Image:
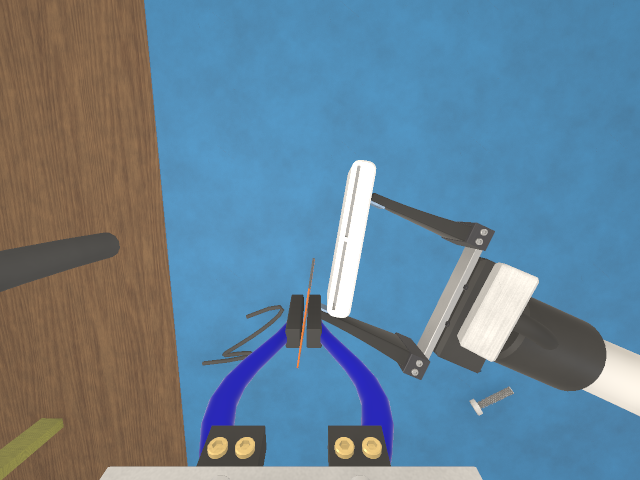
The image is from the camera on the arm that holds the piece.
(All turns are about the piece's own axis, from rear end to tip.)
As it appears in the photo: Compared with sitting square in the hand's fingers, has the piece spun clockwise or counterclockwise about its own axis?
Clockwise
